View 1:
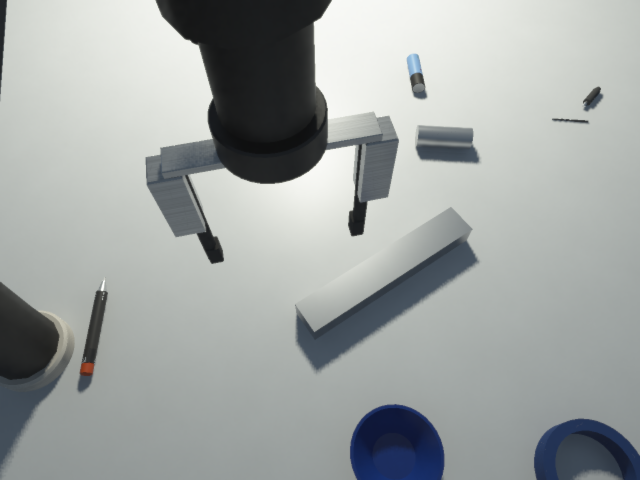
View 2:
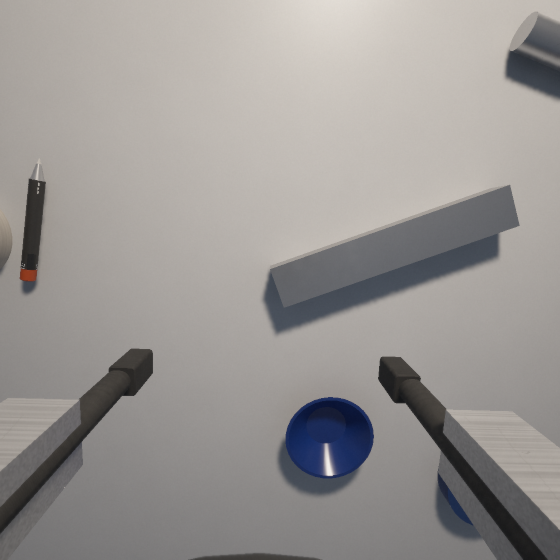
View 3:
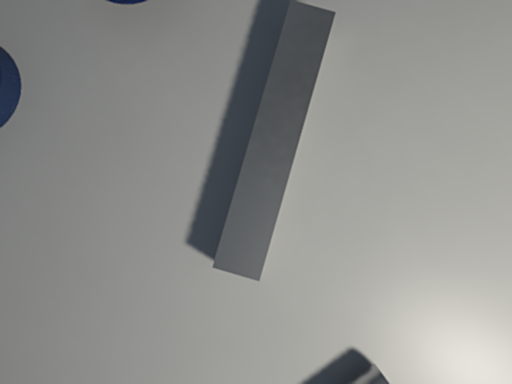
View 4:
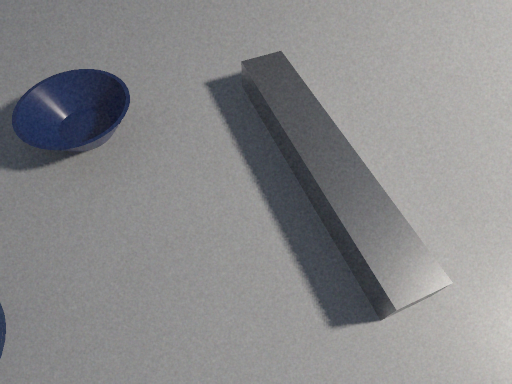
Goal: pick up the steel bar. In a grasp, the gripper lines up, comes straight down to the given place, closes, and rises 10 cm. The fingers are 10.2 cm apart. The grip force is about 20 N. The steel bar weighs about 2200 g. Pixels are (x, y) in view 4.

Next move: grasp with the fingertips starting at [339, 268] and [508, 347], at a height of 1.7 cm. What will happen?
It slips out as the fingers close.
